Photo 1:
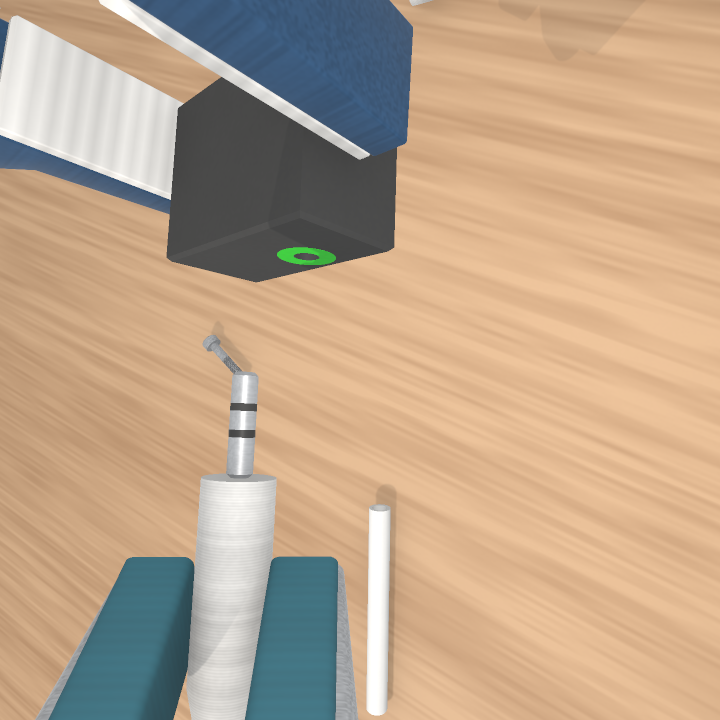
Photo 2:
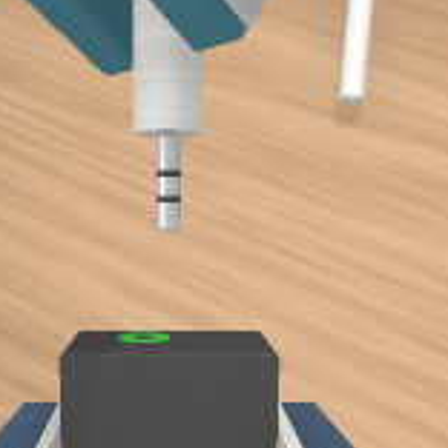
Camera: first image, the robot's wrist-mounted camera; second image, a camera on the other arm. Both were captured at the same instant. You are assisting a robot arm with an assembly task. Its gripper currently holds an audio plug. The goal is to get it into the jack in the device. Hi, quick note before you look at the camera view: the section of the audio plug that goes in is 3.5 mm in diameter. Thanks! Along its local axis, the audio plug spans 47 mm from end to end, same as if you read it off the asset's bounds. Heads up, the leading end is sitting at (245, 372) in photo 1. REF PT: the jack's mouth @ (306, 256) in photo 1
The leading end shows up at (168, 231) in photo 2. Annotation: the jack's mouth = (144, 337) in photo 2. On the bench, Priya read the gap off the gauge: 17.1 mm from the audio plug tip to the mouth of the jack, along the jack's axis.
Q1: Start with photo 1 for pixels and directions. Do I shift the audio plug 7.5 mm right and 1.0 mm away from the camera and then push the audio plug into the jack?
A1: Yes. It's already straight, so go ahead.
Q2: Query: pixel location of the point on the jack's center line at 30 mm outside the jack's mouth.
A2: (296, 469)
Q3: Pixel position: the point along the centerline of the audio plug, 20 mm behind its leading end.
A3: (236, 523)
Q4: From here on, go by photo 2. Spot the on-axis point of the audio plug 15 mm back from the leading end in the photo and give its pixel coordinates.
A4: (168, 126)
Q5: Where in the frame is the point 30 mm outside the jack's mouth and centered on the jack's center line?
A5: (143, 145)
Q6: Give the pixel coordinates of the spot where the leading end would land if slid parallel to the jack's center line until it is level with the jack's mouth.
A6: (168, 345)
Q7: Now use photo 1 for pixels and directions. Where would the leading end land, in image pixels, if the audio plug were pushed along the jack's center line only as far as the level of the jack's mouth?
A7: (253, 250)
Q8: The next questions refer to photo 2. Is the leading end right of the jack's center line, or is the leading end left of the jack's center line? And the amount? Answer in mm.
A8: 3.7 mm right
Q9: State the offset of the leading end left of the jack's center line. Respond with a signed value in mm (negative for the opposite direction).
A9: -3.7
